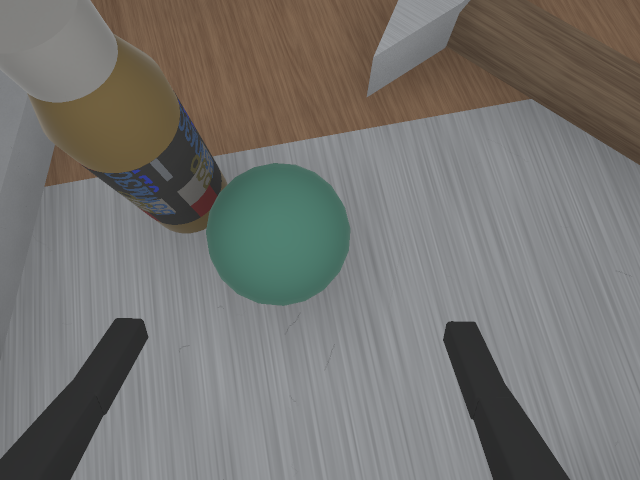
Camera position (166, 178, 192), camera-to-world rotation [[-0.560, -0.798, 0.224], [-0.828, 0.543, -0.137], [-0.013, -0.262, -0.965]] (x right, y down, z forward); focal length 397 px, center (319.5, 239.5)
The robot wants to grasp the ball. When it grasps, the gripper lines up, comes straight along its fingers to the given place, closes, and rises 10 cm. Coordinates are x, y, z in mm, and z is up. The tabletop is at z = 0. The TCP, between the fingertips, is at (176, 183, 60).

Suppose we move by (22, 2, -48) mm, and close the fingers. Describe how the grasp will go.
A finger catches its edge, and pushes it aside.

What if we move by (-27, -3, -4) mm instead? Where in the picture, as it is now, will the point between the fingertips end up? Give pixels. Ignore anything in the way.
(350, 397)

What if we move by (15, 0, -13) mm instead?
(275, 296)

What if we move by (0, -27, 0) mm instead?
(363, 282)

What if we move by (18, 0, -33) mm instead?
(276, 295)
